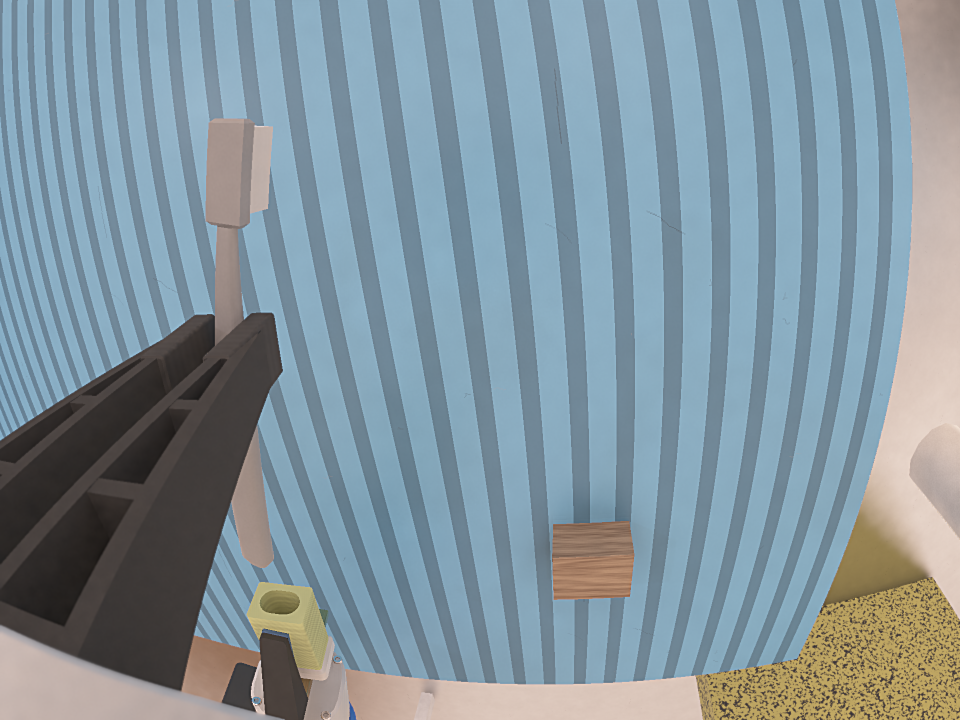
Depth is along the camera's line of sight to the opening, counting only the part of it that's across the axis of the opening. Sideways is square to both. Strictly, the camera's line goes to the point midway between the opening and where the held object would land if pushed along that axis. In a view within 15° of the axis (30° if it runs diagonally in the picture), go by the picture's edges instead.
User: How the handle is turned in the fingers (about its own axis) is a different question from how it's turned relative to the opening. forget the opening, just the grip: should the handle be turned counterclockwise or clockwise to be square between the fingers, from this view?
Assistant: counterclockwise
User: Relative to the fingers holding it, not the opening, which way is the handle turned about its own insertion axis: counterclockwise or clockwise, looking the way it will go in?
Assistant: Clockwise
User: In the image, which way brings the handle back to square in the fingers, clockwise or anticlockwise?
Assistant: anticlockwise
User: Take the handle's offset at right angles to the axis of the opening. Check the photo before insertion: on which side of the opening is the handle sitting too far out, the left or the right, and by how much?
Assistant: The left, 2 mm
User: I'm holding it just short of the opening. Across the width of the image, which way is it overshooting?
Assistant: To the left.
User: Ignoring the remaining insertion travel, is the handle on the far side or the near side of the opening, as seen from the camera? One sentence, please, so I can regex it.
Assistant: It is on the near side.
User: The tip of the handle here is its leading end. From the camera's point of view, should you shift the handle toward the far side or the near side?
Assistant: The far side
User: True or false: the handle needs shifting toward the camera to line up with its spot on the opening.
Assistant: False
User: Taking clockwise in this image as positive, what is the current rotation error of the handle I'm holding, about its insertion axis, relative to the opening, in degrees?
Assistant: +14°
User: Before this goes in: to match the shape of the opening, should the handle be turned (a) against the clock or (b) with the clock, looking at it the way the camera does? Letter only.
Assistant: a
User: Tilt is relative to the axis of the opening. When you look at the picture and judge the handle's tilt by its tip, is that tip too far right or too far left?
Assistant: The tip is too far left.
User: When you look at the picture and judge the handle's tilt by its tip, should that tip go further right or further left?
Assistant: The tip should go further right.
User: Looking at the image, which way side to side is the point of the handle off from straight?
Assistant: Left
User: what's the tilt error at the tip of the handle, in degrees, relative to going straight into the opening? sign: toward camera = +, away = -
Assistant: -6°
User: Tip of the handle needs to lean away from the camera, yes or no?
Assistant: No
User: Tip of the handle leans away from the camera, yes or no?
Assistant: Yes
